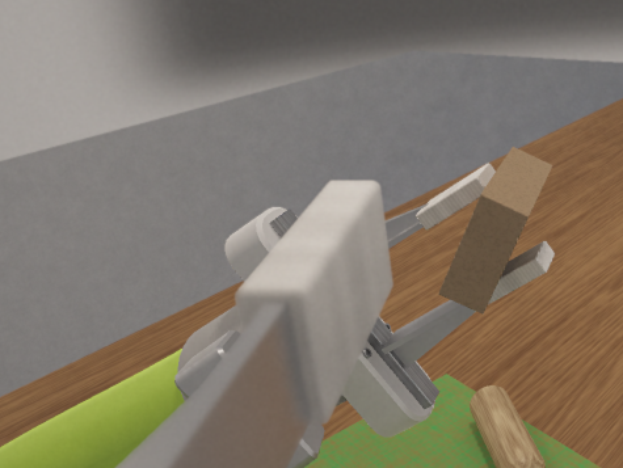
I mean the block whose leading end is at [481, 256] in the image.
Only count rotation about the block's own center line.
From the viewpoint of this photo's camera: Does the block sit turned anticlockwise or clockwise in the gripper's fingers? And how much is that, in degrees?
31 degrees anticlockwise
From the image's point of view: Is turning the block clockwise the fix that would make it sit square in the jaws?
Yes
